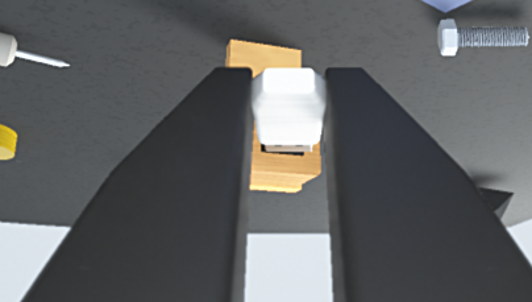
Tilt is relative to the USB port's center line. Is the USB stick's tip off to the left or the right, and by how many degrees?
The right, 20°
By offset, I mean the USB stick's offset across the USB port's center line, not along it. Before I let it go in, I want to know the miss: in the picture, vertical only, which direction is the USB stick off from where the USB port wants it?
Down
